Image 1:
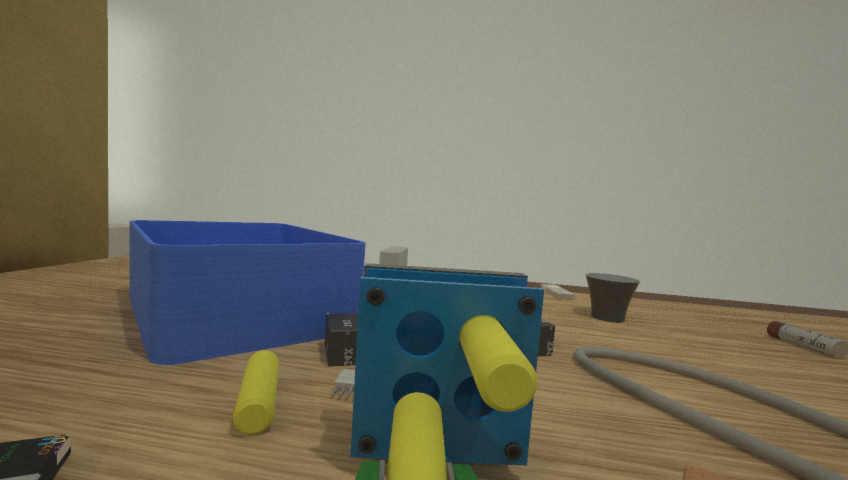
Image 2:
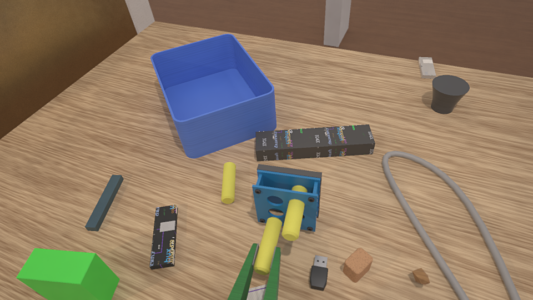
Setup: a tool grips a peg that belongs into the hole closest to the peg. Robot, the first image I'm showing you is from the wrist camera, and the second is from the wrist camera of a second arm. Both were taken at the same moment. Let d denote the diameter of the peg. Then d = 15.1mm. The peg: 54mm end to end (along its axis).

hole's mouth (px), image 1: (416, 395)
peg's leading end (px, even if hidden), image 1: (417, 411)
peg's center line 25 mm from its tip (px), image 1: (417, 465)
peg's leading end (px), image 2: (275, 220)
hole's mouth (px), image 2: (276, 213)
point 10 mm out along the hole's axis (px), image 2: (273, 221)
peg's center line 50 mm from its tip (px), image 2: (261, 268)
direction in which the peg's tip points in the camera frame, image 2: [0.26, -0.75, 0.61]
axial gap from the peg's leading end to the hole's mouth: 7 mm
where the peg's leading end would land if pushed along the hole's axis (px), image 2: (276, 214)
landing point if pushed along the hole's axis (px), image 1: (417, 401)

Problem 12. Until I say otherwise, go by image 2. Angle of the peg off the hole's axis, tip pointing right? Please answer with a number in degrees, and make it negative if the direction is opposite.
+1.1

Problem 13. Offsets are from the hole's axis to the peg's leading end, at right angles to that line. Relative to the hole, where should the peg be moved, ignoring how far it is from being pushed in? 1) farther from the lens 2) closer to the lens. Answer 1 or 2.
2

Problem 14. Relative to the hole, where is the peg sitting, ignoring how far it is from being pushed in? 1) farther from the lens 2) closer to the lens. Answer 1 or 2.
1

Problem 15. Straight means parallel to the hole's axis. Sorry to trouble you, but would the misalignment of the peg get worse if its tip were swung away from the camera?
No

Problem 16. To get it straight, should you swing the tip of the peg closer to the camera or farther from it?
farther
